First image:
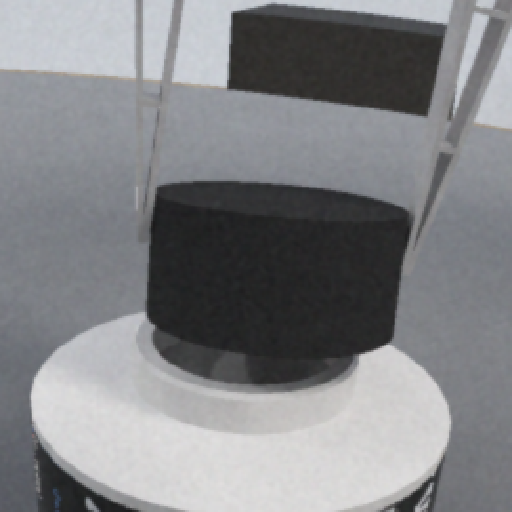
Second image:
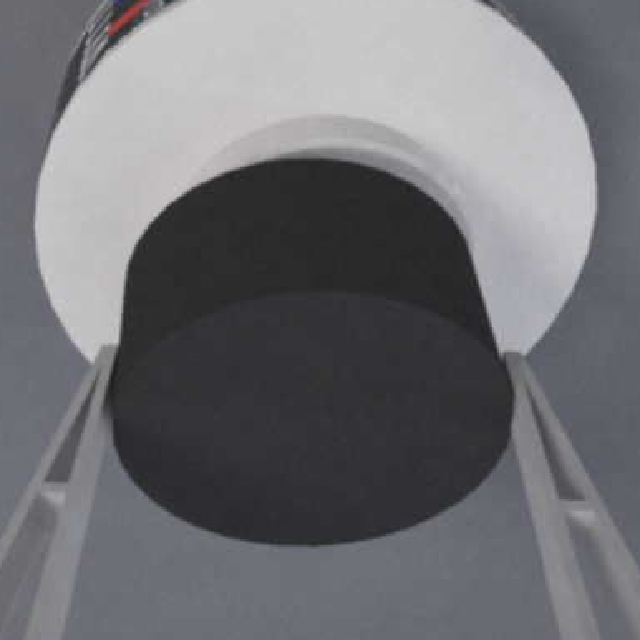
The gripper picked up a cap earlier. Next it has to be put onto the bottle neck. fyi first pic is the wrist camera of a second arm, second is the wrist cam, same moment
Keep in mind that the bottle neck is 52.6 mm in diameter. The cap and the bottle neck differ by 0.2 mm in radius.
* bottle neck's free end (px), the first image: (246, 339)
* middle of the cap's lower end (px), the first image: (269, 320)
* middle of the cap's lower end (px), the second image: (297, 295)
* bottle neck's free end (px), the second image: (322, 281)
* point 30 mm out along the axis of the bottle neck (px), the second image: (349, 400)
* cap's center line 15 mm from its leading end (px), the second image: (303, 365)
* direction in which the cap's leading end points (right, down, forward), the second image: [0.03, -0.63, 0.78]
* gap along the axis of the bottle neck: 5.6 mm
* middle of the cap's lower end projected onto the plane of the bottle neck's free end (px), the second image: (293, 275)
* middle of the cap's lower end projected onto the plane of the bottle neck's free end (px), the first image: (268, 342)

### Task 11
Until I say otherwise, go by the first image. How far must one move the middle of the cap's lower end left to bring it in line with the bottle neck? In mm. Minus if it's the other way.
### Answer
+5.1

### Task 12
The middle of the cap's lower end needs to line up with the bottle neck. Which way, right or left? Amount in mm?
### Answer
5.1 mm left

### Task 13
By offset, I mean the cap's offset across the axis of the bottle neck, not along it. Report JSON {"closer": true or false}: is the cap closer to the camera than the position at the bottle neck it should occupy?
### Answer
{"closer": true}

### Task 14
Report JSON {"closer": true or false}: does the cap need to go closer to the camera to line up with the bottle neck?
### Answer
{"closer": false}

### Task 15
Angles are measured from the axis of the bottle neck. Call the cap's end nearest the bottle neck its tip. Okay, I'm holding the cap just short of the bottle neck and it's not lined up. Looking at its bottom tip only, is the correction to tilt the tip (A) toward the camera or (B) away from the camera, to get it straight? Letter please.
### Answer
B

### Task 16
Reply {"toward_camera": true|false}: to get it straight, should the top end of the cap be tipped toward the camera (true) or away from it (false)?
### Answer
{"toward_camera": true}
